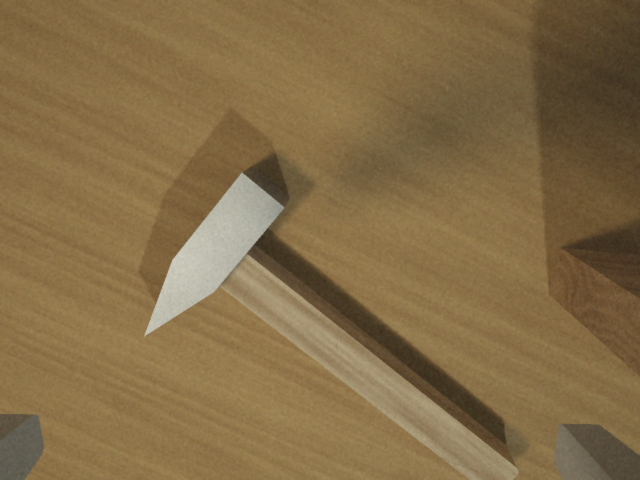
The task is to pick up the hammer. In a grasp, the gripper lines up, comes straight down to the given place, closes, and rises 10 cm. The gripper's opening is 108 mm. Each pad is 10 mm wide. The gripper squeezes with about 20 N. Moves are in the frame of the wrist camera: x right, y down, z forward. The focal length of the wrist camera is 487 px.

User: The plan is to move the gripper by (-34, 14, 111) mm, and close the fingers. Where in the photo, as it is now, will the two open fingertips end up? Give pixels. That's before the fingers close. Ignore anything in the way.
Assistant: (107, 363) and (352, 366)

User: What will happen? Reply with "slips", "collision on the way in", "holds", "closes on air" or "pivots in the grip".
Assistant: collision on the way in

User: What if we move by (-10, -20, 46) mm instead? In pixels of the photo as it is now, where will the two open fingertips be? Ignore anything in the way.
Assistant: (95, 308) and (449, 311)

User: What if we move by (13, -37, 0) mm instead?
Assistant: (102, 259) and (619, 261)
